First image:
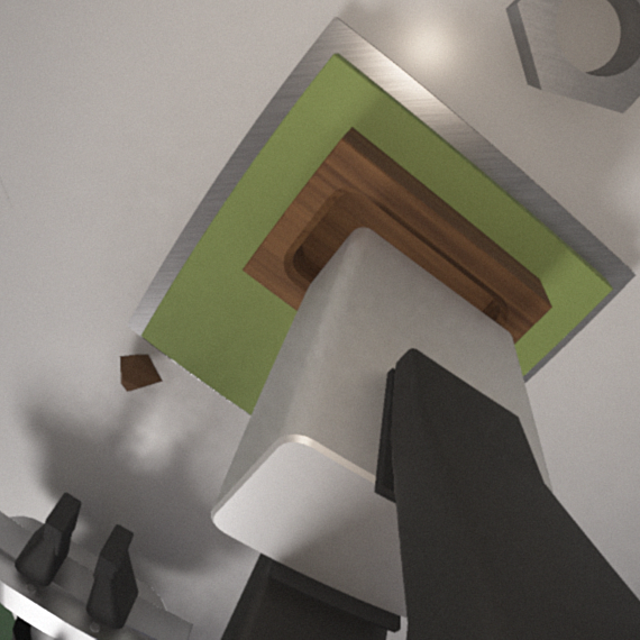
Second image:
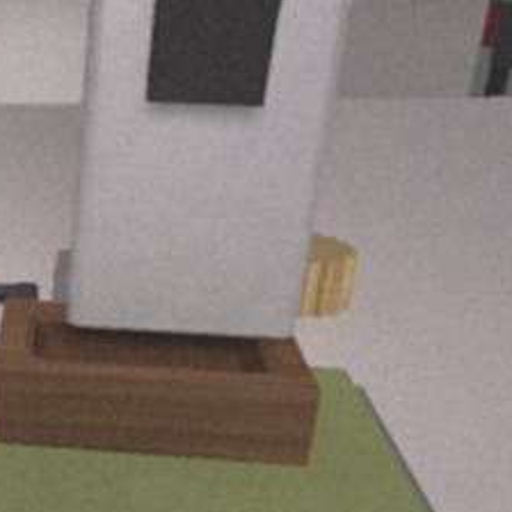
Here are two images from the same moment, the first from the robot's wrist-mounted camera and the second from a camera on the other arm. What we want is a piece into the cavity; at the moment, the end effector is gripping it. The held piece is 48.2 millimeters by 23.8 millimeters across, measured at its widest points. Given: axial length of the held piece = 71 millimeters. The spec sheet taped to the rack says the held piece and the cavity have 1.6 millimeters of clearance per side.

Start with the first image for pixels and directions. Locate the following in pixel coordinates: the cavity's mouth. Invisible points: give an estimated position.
[396, 290]
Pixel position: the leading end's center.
[411, 317]
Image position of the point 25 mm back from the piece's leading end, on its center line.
[408, 375]
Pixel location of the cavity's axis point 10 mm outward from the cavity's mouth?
[394, 309]
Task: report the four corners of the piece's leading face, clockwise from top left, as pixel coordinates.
[361, 224], [514, 337], [455, 395], [306, 293]
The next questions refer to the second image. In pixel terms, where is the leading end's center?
[175, 313]
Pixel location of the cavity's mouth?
[148, 339]
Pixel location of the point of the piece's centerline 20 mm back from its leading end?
[186, 227]
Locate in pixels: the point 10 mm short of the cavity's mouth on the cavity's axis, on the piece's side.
[152, 298]
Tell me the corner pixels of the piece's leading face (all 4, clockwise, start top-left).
[69, 290], [274, 302], [293, 339], [69, 326]
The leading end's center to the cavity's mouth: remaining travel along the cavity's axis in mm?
6.8 mm
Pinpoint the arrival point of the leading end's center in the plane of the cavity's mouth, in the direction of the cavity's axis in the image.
[172, 341]
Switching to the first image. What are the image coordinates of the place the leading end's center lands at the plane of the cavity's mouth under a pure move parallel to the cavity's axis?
[412, 304]
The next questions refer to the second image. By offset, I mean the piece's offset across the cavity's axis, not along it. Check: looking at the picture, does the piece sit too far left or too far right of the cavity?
Too far right
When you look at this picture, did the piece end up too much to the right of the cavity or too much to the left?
right
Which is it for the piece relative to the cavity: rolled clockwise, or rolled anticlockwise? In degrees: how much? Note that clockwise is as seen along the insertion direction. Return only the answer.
anticlockwise, 1°
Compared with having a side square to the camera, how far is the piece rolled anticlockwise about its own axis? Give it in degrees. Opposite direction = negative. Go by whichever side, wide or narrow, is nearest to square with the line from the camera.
8
